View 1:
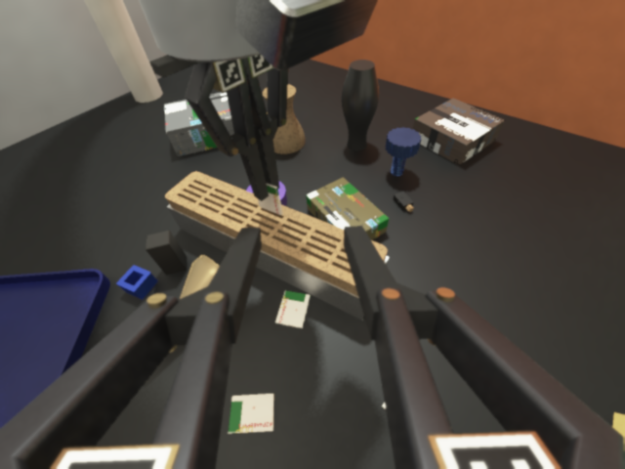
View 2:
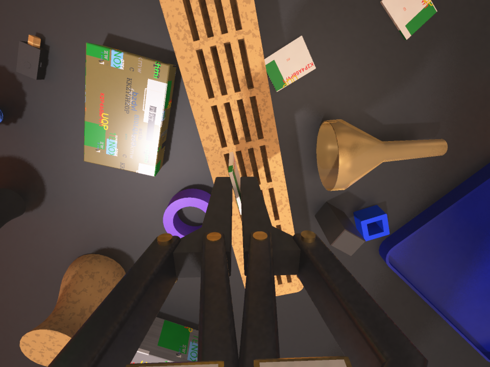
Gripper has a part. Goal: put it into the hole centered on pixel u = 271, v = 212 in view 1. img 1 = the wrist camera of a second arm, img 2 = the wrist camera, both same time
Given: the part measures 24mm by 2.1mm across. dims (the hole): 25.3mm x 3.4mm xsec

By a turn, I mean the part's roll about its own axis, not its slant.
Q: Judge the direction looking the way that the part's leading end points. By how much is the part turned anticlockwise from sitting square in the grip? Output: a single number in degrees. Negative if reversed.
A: +14
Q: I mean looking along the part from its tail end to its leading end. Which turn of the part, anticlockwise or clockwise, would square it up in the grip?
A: Clockwise
